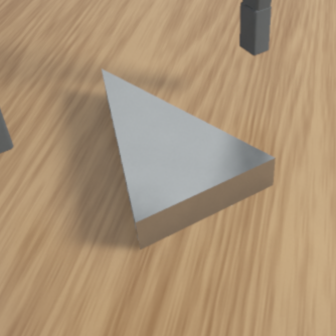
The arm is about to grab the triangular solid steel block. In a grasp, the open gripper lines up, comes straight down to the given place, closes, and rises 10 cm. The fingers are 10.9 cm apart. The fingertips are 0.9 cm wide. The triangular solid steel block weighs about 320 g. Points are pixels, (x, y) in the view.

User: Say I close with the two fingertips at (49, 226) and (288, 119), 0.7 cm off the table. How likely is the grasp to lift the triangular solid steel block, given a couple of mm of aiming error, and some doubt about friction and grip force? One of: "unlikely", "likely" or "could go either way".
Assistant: likely
